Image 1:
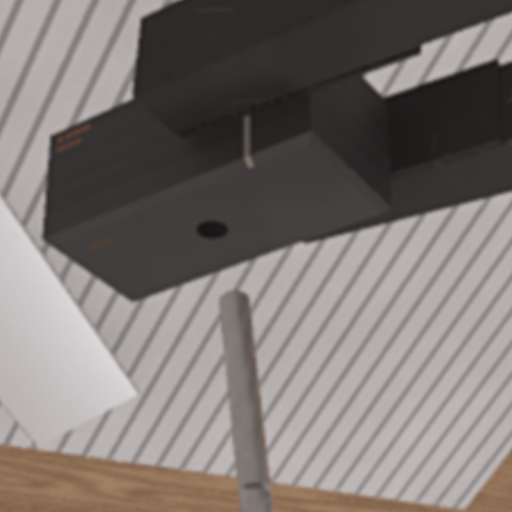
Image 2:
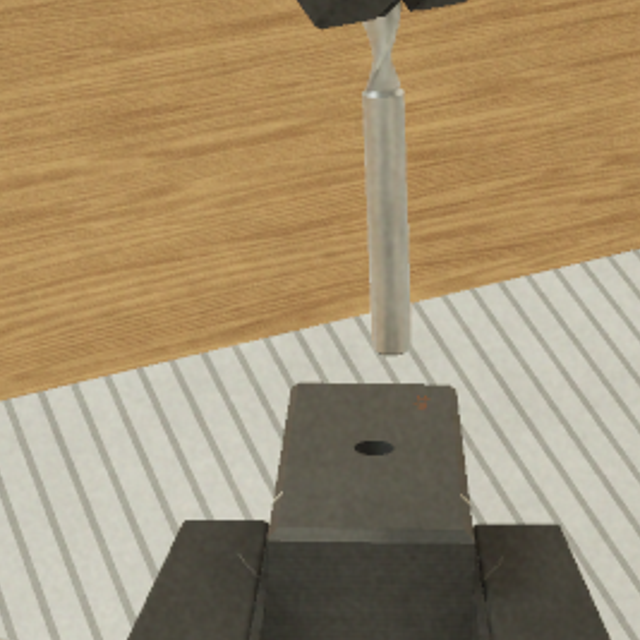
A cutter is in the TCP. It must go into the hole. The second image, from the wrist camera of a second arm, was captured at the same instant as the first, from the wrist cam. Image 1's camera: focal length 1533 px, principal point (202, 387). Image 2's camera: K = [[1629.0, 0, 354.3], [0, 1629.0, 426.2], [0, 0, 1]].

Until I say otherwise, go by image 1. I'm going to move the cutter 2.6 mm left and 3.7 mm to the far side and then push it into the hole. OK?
Not yet. Tilt the cutter's back end 6 degrees left, pivoting on its leading end. Then make that move, and slide it straight in.

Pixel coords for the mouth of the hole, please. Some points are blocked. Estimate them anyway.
(212, 229)

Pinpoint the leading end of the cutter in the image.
(233, 297)

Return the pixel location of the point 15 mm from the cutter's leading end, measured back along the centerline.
(246, 418)

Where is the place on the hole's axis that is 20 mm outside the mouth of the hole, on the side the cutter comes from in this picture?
(209, 383)

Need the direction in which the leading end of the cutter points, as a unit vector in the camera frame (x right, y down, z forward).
[-0.08, -0.88, 0.47]

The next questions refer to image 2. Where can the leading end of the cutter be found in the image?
(392, 349)

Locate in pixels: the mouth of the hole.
(374, 447)

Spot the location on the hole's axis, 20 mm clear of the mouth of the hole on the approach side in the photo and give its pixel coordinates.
(376, 240)

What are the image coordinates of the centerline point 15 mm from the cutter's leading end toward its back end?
(386, 187)

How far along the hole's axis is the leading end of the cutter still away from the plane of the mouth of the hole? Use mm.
11.2 mm

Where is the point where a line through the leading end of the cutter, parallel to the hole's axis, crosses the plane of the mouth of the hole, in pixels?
(390, 465)

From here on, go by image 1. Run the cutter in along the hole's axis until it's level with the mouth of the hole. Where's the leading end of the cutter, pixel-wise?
(234, 212)
